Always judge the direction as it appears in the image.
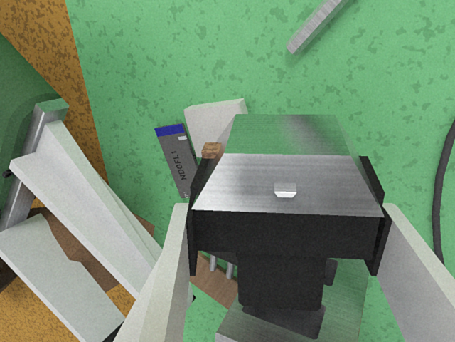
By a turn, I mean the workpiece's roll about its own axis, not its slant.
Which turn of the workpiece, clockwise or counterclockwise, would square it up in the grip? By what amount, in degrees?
7° counterclockwise

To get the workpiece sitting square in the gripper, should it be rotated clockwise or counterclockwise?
counterclockwise
